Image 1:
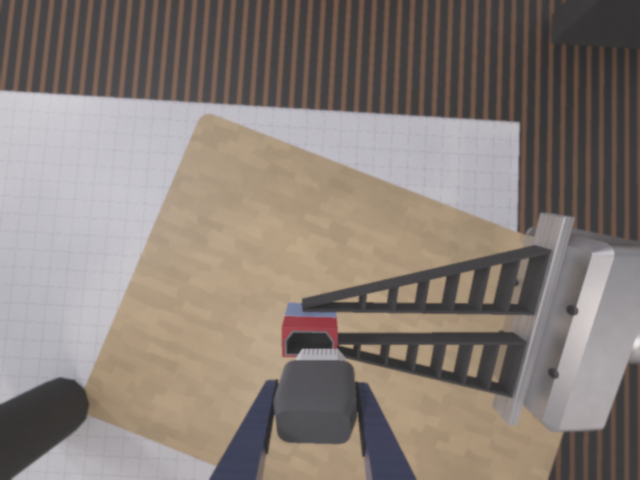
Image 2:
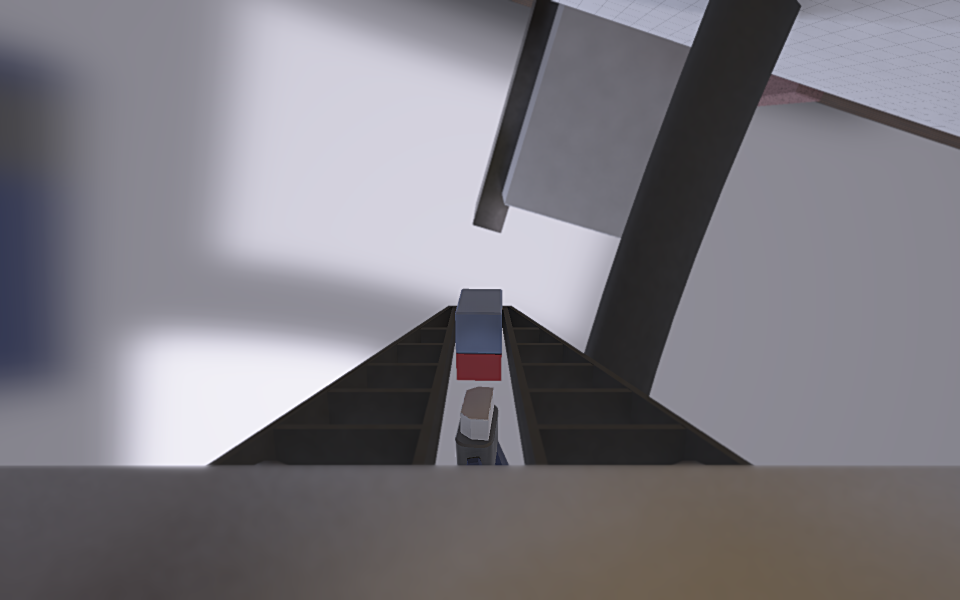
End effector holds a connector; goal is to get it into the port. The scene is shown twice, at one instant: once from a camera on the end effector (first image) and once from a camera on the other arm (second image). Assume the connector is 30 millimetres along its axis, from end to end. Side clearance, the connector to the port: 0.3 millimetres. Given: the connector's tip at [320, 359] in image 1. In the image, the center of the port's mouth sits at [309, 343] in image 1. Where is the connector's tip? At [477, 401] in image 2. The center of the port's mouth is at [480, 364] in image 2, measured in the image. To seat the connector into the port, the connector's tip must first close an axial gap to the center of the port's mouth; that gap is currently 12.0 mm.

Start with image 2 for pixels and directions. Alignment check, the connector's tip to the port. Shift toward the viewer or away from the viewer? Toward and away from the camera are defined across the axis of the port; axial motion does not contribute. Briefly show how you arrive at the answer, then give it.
Image 2: tip at [477, 401], port at [480, 364]
Image 1: tip at [320, 359], port at [309, 343]
Let g be the gap along the axis, d the offset away from image 2's camera, and s the offset to the right in image 2
s ≈ -1.3 mm
In image 2 it looks 12.9 mm out along the axis: 0.89 g - 0.46 d = 12.9
In image 1 it looks 4.8 mm across the axis (right is positive): -1.0 d = 4.8
Solving: g = 12.0 mm, d = -4.8 mm
Final answer: Away
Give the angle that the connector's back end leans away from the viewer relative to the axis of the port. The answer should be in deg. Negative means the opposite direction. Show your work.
Tip at [477, 401]
20 mm back along its center line: [477, 447]
If it were straight, that would be at [477, 449]
The difference has a component of 2.4 px away from the viewer
At about 1.75 px/mm, that's 2.4 / 1.75 = 1.4 mm
Its back end leans asin(1.4 / 20) = 4° that way, so its tip points toward the viewer
Final answer: 4
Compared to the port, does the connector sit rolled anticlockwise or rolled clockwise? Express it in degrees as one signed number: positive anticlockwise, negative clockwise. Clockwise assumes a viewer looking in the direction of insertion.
4
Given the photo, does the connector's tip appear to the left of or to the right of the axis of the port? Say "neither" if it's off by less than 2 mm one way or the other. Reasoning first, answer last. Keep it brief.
Tip at [477, 401], port at [480, 364]
Gap along the axis ≈ 12.0 mm
Pushed straight in, it lands at [476, 371]
Its miss has a component of 3.8 px to the left
Scale that way ≈ 2.91 px/mm
Offset = 3.8 / 2.91 = 1.3 mm
Final answer: neither
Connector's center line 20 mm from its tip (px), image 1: [316, 400]
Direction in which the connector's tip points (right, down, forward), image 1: [0.08, -0.23, 0.97]
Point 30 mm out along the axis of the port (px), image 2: [481, 436]
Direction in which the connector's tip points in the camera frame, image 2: [-0.01, -0.91, -0.40]
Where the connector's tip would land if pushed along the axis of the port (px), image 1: [321, 341]
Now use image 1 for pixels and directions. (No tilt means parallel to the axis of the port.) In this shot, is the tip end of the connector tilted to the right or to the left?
It's tilted to the right.
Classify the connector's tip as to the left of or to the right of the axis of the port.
Right
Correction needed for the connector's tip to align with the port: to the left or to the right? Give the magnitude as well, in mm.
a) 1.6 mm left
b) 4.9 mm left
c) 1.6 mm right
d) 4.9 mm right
b
